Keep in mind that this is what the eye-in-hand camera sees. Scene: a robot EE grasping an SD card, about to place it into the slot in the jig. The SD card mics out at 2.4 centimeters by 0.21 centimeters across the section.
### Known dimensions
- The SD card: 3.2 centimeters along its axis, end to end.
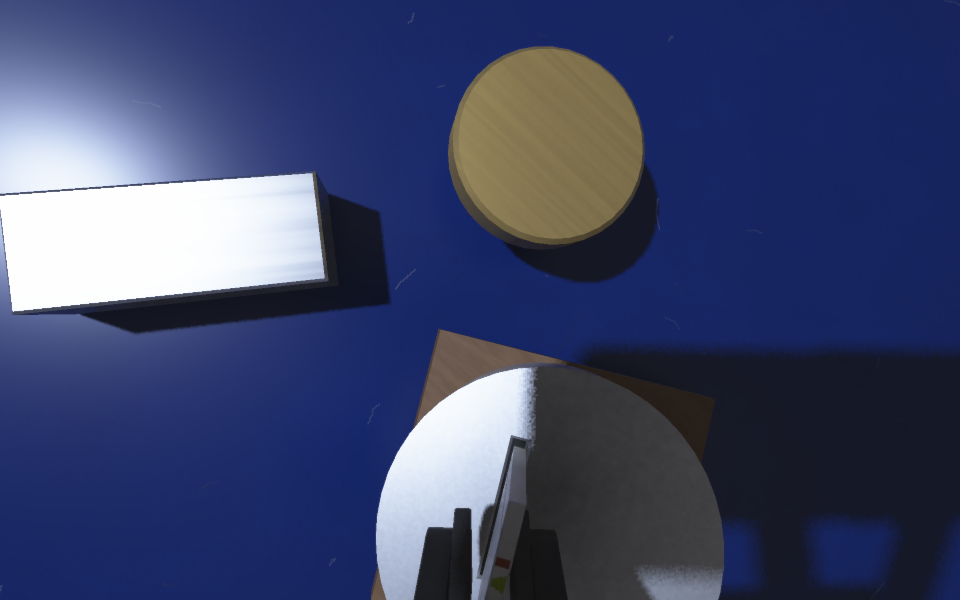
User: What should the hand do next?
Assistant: It's lined up and straight, so guide it straight in.
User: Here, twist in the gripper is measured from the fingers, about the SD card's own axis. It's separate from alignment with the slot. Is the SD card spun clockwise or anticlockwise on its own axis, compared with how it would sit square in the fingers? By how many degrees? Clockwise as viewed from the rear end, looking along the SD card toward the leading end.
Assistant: 13.6° clockwise
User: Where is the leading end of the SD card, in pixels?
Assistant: x=503, y=514
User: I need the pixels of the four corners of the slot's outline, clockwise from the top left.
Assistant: x=513, y=438, x=529, y=442, x=495, y=581, x=479, y=576
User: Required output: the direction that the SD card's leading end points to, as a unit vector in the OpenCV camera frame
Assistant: [0.09, 0.08, 0.99]
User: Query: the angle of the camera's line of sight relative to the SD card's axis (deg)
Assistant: 18.0
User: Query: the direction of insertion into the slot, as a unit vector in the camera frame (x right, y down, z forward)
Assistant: [0.09, 0.08, 0.99]
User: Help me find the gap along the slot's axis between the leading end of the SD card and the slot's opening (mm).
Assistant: 1.9
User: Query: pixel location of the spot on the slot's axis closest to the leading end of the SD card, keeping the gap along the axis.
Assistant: x=503, y=512
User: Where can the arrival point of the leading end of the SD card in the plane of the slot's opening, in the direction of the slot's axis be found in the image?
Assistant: x=503, y=511
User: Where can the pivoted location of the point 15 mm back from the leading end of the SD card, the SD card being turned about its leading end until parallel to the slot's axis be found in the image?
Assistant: x=499, y=548
